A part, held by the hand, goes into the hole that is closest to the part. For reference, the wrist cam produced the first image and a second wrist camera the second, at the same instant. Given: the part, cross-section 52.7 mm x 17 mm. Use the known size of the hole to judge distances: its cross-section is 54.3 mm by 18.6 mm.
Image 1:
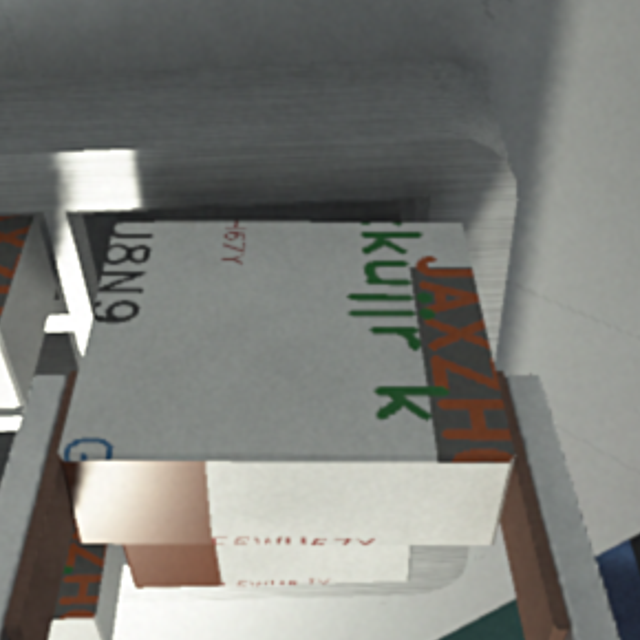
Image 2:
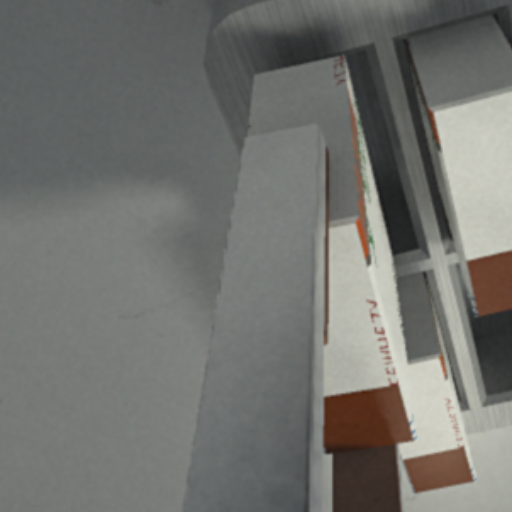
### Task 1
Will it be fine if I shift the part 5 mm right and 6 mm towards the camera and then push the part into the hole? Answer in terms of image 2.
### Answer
No. That move goes the wrong way. Twist the part 3 degrees counterclockwise, as seen from its rear end. Move the part 5 mm right and 6 mm away from the camera. Then guide it straight in.
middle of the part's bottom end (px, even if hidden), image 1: (288, 264)
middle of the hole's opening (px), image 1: (251, 258)
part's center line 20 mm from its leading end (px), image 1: (287, 349)
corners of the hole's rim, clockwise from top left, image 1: (79, 220), (417, 206), (412, 294), (100, 306)
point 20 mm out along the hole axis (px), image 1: (248, 341)
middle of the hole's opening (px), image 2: (355, 175)
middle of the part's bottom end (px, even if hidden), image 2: (330, 175)
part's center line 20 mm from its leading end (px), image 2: (333, 239)
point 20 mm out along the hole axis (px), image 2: (363, 234)
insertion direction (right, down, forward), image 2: [-0.05, -0.61, 0.79]
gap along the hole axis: 7 mm
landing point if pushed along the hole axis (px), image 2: (329, 157)
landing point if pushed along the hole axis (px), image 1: (288, 237)
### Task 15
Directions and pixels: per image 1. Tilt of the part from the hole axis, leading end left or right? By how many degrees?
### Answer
1 degree right
